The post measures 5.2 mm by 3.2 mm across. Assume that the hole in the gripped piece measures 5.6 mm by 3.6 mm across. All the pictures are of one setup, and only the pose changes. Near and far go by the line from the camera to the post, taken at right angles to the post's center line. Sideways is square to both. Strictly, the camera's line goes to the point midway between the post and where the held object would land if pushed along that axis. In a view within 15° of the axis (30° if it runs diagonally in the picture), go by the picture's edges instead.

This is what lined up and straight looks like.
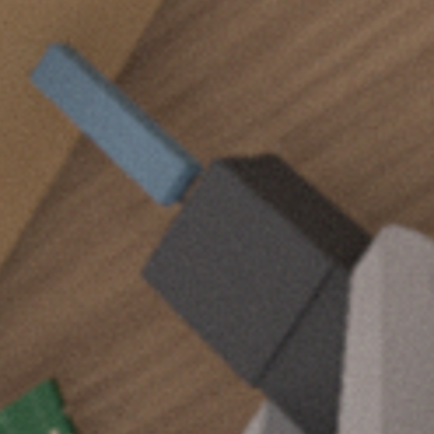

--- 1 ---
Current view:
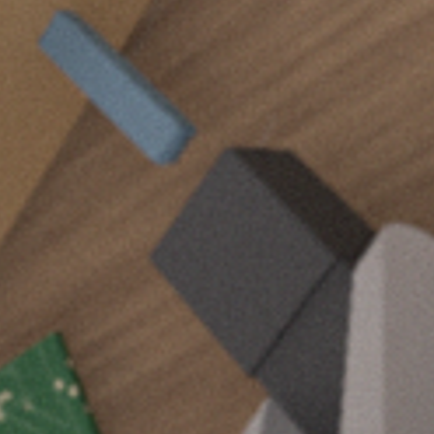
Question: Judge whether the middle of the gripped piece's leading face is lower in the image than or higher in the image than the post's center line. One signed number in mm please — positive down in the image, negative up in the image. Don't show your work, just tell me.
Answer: 1

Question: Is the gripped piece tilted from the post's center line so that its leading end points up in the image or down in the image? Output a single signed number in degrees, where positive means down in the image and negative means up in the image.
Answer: -2

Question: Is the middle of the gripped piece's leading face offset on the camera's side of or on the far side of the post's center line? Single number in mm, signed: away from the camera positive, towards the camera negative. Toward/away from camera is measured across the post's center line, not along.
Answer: -2

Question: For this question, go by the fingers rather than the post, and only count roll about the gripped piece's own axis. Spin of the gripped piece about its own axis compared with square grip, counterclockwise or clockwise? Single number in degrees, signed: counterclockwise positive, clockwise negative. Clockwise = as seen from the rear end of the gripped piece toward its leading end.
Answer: 0
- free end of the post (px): [180, 149]
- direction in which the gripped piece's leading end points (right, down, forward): [-0.69, -0.58, 0.43]

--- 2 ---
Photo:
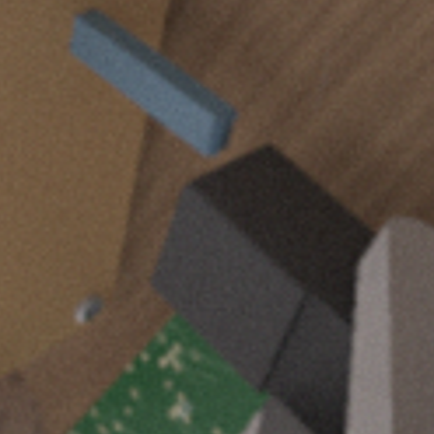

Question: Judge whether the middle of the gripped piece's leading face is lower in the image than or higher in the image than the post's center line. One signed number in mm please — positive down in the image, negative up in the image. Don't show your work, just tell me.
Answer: 7

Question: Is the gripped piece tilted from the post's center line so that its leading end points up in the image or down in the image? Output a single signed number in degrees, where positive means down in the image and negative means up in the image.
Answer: -4

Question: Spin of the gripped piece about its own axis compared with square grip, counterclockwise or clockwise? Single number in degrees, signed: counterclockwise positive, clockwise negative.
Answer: 23
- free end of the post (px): [226, 136]
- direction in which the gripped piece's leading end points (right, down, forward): [-0.74, -0.55, 0.38]

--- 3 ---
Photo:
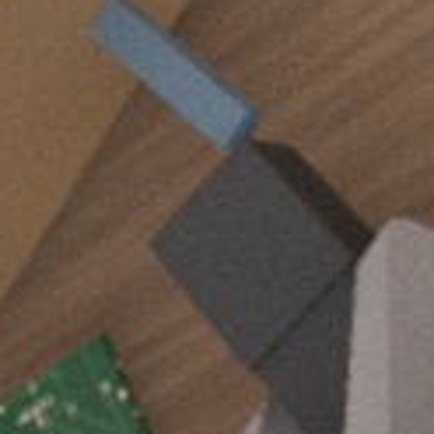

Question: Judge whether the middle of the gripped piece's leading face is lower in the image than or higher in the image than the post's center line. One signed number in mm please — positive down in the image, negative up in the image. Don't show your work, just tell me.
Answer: 6

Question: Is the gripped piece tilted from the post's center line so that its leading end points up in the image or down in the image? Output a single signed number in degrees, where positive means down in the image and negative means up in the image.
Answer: -6

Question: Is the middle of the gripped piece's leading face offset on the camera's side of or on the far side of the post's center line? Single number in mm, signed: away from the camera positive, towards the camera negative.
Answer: -1

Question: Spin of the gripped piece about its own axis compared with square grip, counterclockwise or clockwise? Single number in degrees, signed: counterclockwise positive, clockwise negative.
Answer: -8
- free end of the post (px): [247, 135]
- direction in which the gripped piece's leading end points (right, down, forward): [-0.68, -0.64, 0.37]

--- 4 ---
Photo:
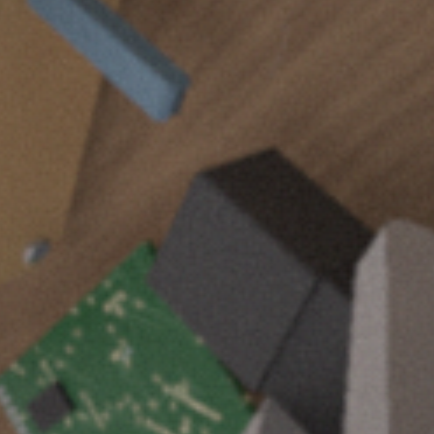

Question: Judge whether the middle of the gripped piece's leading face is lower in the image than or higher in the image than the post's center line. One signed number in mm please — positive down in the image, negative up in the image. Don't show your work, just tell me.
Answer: 6

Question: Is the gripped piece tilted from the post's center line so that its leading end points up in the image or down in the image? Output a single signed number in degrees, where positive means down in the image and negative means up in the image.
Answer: 0

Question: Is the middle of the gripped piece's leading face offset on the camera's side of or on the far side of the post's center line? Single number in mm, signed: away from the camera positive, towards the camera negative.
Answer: 4

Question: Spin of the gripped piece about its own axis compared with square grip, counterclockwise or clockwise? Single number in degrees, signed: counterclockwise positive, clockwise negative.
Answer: 13
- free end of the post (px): [177, 102]
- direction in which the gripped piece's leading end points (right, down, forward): [-0.74, -0.54, 0.39]

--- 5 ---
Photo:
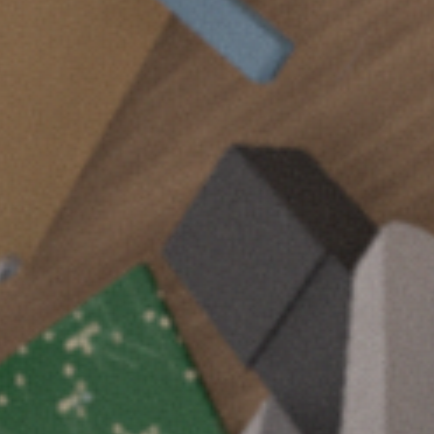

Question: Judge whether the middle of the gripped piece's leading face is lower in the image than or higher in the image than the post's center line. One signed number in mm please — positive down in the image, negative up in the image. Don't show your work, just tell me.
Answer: 13

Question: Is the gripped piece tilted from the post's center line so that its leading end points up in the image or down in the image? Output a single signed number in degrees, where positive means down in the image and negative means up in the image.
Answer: -5

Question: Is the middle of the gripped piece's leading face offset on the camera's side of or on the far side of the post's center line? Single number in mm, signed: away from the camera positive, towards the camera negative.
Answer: 7

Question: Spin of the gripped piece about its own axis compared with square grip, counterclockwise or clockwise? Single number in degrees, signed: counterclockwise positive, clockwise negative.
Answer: 4
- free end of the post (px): [279, 66]
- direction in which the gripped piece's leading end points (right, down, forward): [-0.63, -0.56, 0.54]

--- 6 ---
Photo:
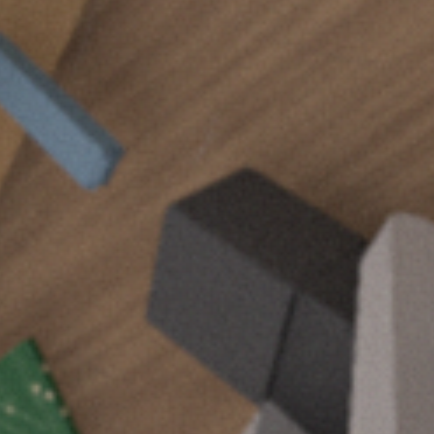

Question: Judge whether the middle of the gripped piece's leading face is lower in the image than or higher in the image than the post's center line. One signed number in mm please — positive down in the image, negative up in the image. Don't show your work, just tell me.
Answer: -1

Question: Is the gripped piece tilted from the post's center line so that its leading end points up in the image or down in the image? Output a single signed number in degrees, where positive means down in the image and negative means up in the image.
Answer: 8

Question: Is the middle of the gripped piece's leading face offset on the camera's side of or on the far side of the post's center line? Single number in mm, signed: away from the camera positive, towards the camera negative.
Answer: 2

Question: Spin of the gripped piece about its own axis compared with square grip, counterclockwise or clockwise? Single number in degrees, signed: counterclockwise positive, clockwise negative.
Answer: 20
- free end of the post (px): [108, 172]
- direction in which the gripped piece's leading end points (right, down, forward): [-0.81, -0.40, 0.43]

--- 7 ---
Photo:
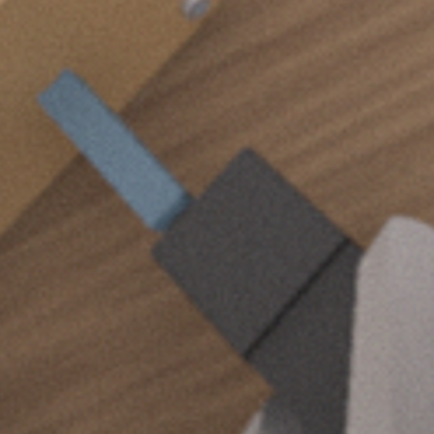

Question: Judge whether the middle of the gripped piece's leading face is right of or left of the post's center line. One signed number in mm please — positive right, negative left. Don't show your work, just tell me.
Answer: 4

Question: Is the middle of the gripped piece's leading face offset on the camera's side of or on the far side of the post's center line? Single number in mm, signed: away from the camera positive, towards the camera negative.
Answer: 0

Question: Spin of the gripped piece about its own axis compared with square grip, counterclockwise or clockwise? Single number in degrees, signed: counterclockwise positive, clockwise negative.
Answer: -21
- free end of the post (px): [177, 218]
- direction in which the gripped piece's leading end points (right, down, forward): [-0.68, -0.47, 0.57]
